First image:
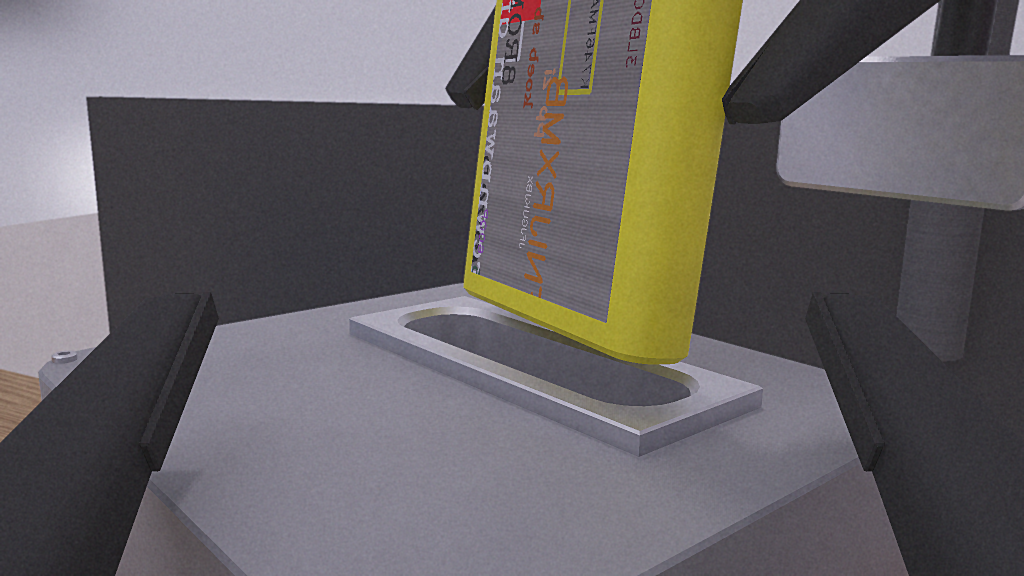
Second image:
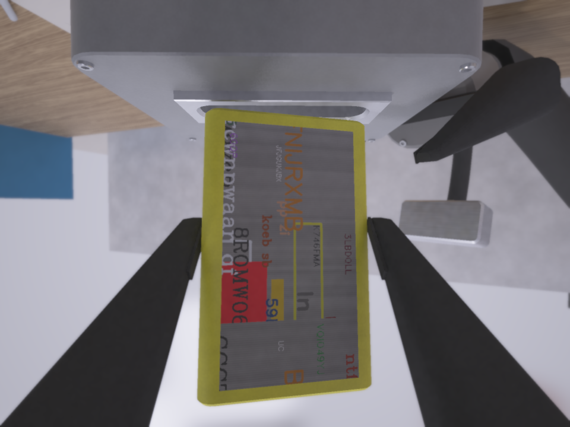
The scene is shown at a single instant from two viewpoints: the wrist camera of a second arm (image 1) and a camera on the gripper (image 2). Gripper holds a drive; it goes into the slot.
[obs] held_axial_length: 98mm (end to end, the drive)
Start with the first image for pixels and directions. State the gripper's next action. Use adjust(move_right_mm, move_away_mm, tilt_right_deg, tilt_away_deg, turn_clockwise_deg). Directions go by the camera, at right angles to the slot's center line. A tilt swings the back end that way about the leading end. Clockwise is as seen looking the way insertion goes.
adjust(-5.0, -2.2, -6, -5, -12)
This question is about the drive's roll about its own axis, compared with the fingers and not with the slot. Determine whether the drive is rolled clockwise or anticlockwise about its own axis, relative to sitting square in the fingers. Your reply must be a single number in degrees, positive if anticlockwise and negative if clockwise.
-12
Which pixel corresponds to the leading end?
x=559, y=322
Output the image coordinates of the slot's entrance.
x=531, y=347
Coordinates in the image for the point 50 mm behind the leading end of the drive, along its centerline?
x=597, y=39
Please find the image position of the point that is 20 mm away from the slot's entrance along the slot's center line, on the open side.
x=533, y=237
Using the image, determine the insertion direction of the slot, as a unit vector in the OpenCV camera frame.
[-0.01, 0.97, 0.23]
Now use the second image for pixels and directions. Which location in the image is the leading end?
x=287, y=120
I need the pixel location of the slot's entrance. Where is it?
x=283, y=113
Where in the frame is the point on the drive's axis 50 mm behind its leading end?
x=287, y=252
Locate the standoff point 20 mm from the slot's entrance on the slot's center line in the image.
x=282, y=164
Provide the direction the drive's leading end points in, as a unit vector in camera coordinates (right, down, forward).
[0.00, -0.99, 0.11]
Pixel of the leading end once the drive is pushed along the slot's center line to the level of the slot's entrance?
x=287, y=109
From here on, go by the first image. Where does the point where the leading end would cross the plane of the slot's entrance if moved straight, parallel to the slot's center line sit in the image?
x=559, y=344
